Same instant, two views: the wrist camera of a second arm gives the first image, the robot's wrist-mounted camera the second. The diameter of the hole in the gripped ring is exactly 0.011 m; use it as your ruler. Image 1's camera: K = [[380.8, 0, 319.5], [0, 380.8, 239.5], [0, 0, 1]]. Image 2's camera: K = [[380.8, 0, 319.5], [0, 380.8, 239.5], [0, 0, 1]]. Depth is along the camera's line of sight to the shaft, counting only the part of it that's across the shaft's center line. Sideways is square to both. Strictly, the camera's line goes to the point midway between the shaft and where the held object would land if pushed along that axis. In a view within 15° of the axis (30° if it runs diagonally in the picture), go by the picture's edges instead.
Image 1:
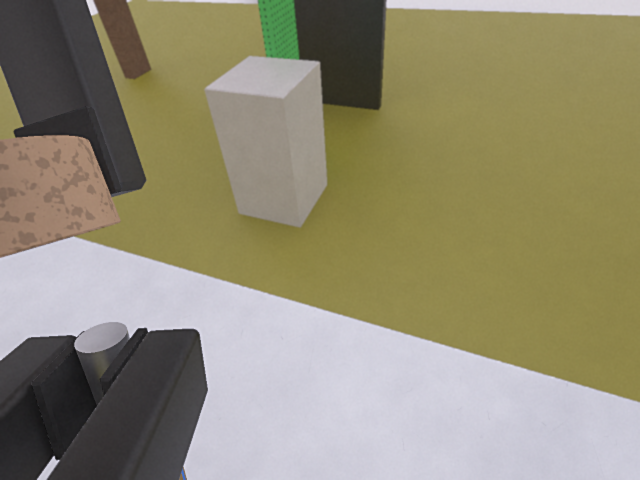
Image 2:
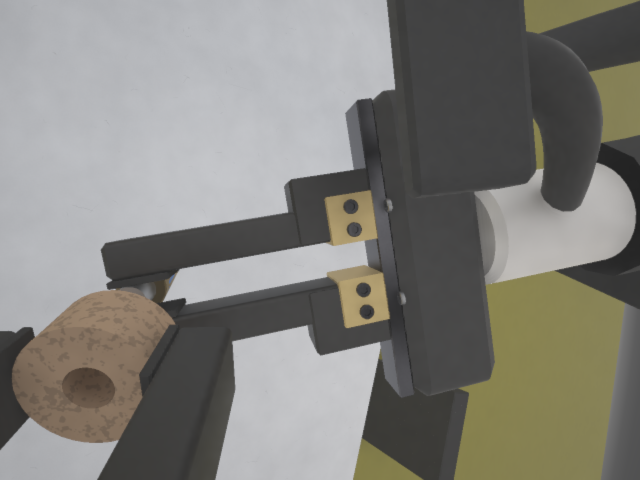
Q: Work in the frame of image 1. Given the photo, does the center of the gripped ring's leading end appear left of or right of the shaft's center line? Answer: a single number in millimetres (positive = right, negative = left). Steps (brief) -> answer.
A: Leading end at (36, 247), shaft at (101, 336)
Gap along the axis ≈ 22.9 mm
Pushed straight on, it lands at (71, 340)
Its miss has a component of 29.5 px left
Scale that way ≈ 5.43 px/mm
Offset = 29.5 / 5.43 = 5.4 mm
Answer: -5.4
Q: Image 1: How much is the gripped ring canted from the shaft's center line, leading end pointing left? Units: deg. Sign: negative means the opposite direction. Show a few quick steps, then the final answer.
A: Leading end at (36, 247)
10 mm back along its center line: (14, 197)
If it were straight, that would be at (17, 198)
The difference has a component of 3.7 px left
At about 6.69 px/mm, that's 3.7 / 6.69 = 0.6 mm
Its tail end leans asin(0.6 / 10) = 3° that way, so its leading end points right
Answer: -3
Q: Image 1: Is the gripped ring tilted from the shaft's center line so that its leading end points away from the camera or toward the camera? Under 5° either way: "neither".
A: Toward
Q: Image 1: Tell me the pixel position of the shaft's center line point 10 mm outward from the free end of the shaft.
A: (88, 298)
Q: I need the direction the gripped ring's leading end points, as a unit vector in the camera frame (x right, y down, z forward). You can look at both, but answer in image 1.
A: [0.28, 0.94, 0.18]
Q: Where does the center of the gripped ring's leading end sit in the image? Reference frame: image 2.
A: (121, 343)
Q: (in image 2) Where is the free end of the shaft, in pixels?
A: (128, 303)
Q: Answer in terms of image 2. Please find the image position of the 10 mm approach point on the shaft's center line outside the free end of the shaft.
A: (122, 310)
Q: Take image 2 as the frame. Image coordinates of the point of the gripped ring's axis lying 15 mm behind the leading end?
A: (93, 381)
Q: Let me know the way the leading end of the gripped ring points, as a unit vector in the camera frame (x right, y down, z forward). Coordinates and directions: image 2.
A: [-0.08, -0.33, 0.94]
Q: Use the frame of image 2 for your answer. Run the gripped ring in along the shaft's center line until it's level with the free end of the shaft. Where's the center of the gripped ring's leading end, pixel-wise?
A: (135, 321)
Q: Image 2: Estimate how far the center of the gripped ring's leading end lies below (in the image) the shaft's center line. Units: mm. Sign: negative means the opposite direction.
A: 5.8
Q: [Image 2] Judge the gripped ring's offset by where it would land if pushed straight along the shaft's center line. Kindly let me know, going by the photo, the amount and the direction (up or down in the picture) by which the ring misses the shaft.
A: Down, 5.8 mm
